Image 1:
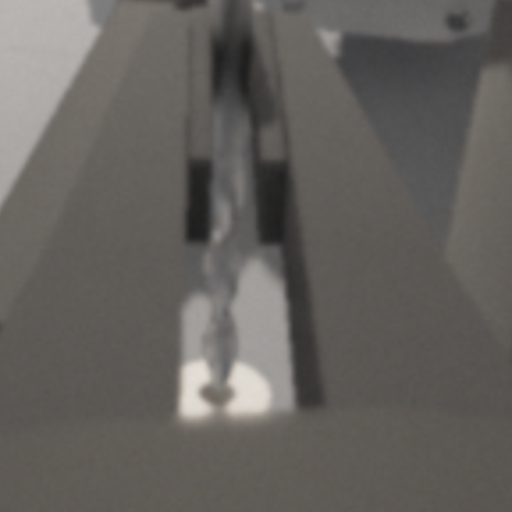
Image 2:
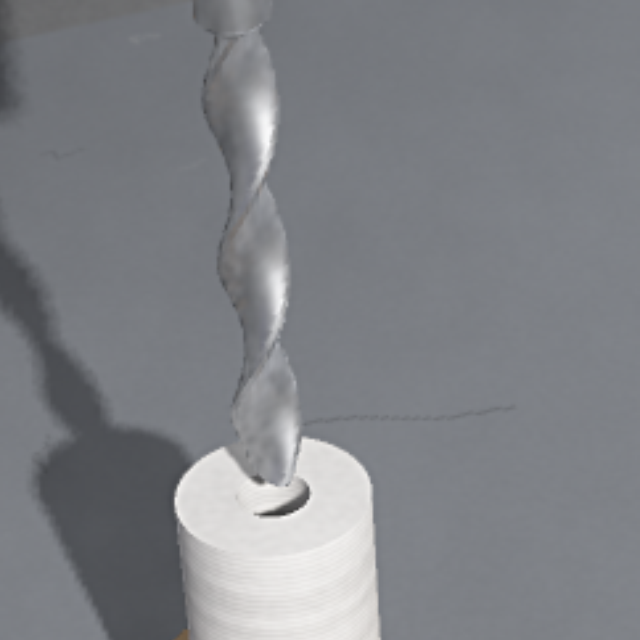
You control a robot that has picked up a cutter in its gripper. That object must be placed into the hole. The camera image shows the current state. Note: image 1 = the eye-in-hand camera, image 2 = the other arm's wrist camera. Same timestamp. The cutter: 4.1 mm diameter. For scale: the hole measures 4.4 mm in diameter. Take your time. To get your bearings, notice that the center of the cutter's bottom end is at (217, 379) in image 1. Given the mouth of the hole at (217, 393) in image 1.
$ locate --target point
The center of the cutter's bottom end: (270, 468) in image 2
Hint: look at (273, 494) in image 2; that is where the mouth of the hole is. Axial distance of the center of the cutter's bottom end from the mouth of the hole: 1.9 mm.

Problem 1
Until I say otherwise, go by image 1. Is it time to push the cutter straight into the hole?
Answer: Yes. It's lined up and straight, so guide it straight in.

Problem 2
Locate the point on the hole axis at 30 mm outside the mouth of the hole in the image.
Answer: (226, 156)

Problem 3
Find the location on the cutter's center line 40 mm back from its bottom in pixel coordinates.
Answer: (230, 48)

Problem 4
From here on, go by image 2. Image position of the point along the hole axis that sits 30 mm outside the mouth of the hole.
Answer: (235, 40)

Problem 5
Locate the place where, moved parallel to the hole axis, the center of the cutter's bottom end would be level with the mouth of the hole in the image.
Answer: (273, 494)

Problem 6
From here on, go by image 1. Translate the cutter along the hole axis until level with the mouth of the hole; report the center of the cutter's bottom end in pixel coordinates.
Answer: (217, 393)

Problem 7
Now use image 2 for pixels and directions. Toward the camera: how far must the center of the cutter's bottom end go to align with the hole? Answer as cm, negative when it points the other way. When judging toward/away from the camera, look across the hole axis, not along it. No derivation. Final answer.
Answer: 0.00

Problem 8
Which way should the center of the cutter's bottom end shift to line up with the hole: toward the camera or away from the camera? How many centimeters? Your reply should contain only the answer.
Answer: 0.00 cm
